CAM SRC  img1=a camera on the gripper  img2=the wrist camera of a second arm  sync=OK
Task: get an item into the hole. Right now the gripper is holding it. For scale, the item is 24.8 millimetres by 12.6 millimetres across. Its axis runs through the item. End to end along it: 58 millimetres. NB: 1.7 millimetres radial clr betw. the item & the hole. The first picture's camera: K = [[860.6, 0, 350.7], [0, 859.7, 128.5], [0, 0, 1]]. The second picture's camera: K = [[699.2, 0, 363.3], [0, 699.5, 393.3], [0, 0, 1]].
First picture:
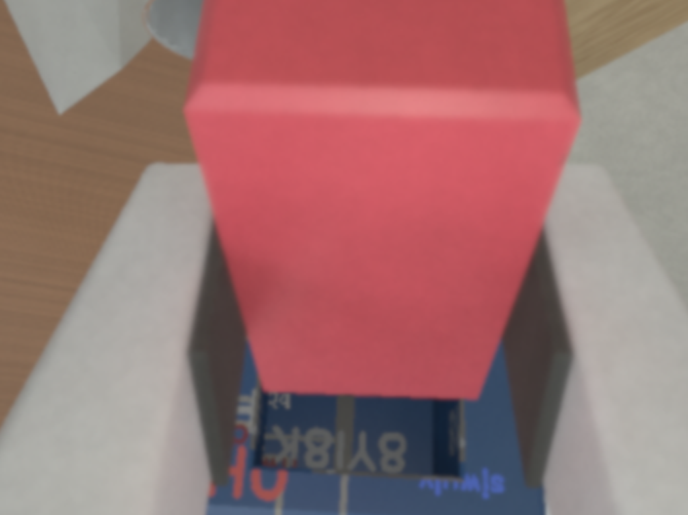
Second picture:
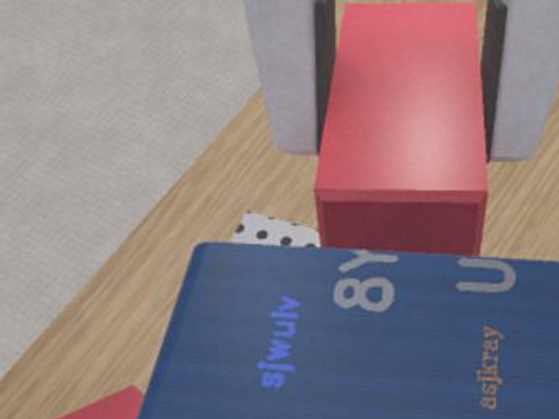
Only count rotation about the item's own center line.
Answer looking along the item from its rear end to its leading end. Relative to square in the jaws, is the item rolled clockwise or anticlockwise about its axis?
Clockwise
